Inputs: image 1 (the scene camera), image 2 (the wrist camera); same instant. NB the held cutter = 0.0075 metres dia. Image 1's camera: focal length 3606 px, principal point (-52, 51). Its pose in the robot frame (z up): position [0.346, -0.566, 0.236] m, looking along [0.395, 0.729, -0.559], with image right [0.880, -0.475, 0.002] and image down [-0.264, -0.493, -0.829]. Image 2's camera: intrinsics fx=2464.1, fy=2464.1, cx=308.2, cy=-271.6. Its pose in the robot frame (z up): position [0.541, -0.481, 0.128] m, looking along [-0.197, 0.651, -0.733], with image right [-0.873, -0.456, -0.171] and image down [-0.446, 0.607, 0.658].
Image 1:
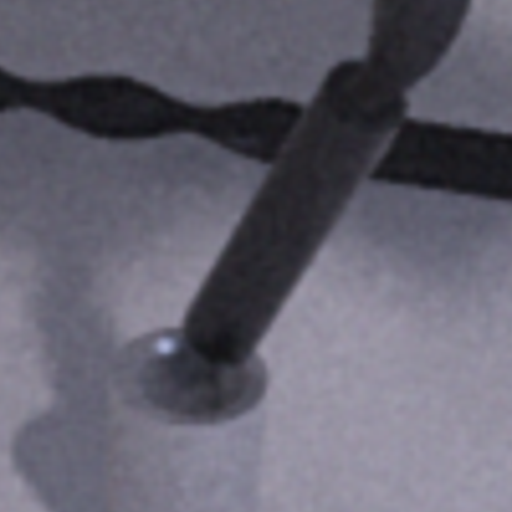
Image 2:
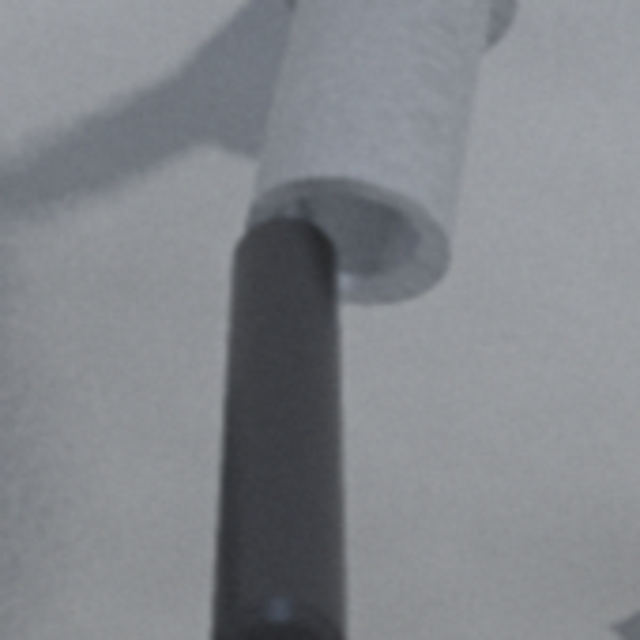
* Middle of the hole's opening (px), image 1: (189, 375)
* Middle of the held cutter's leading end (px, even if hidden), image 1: (218, 334)
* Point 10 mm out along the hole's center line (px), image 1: (194, 289)
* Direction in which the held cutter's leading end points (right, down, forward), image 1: [-0.24, 0.55, 0.80]
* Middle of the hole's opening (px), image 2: (347, 242)
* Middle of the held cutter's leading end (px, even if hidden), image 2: (285, 259)
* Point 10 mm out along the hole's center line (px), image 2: (323, 364)
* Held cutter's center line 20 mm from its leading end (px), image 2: (282, 429)
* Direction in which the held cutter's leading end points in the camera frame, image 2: [0.00, -0.32, 0.95]
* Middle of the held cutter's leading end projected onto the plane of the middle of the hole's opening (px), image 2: (292, 229)
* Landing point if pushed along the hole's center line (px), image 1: (217, 355)

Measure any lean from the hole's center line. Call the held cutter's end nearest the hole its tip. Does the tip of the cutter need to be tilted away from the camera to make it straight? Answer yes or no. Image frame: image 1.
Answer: no

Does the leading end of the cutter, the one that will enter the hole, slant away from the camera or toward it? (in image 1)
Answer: away

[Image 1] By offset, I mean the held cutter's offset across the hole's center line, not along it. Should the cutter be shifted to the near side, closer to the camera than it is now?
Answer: Yes

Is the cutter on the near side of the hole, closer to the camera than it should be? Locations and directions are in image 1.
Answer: No

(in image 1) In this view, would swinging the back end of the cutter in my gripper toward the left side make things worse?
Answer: No

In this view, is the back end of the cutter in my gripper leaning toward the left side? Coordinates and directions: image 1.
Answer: No

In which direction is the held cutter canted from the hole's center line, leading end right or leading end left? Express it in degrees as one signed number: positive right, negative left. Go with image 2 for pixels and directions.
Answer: -6

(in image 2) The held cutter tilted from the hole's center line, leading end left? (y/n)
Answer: Yes
